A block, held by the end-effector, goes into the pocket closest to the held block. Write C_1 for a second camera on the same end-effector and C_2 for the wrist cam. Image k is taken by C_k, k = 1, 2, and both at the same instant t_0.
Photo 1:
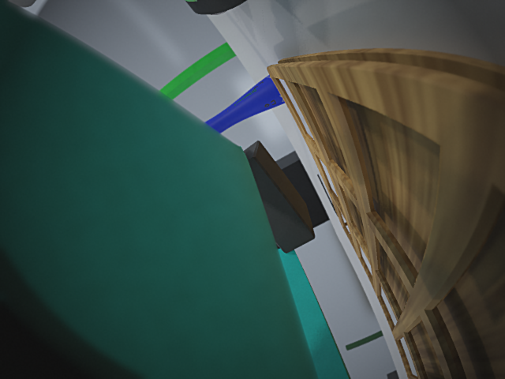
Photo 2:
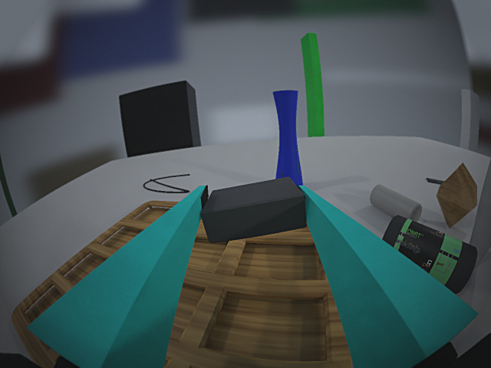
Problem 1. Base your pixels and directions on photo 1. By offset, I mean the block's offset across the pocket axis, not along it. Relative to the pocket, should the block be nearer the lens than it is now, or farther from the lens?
Nearer
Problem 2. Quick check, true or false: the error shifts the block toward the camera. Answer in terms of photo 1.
False
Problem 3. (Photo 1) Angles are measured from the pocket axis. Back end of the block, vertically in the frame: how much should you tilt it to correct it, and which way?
5°, up
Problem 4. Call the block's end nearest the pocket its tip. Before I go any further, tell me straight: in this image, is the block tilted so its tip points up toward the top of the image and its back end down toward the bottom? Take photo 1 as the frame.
Yes
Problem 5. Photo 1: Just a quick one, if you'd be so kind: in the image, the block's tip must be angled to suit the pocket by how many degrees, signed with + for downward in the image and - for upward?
+5°
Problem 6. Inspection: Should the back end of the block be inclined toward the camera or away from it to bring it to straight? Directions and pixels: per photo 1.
The back end should be inclined 5° toward the camera.
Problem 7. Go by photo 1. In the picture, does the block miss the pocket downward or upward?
It misses downward in the picture.
